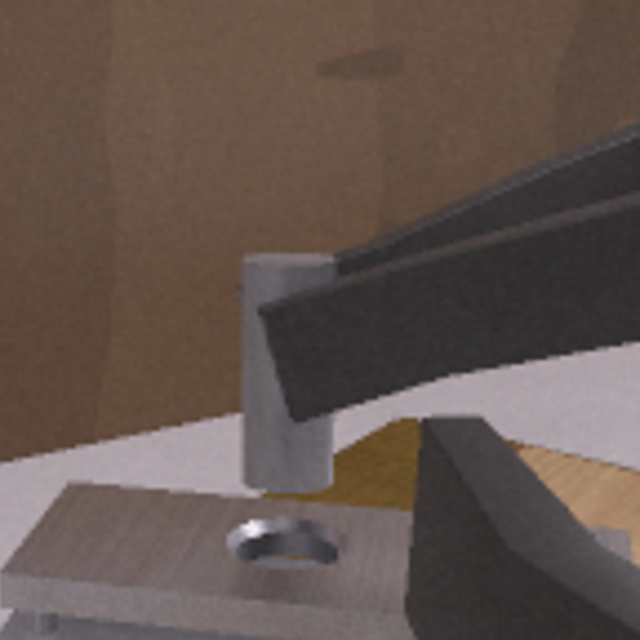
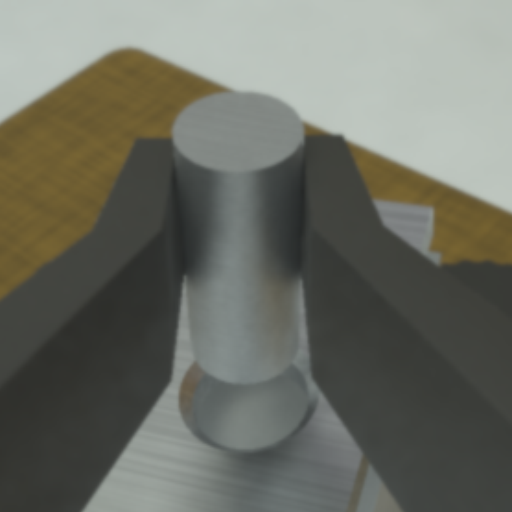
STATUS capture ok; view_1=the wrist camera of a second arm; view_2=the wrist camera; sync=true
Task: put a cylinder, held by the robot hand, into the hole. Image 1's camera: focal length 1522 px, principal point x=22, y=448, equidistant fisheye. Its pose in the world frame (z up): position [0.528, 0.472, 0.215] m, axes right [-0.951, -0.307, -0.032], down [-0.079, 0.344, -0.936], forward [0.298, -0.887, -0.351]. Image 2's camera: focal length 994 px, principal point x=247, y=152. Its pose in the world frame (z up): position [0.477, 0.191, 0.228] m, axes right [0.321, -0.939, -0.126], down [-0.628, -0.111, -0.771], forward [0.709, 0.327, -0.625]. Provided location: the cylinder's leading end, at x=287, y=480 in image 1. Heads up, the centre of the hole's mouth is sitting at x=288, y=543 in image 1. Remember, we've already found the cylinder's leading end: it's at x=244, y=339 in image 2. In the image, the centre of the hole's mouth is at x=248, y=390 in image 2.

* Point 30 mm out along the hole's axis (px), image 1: x=293, y=375
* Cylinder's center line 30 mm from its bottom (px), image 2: x=239, y=178
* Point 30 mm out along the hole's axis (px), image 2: x=219, y=247
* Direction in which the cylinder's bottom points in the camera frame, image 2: [0.02, 0.78, 0.63]
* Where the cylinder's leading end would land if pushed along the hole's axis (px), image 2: x=254, y=388
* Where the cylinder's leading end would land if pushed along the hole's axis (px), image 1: x=285, y=541
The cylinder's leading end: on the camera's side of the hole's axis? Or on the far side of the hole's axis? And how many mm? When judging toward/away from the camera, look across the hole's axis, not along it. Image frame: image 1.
Far side, 0.8 mm
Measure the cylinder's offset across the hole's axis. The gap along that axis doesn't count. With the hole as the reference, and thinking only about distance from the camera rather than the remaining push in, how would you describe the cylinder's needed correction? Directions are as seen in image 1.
Closer to the camera
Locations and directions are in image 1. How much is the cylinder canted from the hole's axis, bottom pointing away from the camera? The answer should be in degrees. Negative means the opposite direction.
-6
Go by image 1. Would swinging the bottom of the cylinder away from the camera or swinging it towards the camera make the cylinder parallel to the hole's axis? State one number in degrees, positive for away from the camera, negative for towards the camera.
+6
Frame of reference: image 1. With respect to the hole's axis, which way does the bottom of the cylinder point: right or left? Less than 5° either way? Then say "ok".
ok
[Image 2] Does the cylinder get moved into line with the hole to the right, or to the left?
left
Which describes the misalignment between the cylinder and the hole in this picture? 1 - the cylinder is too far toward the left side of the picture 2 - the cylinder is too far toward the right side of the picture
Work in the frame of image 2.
2
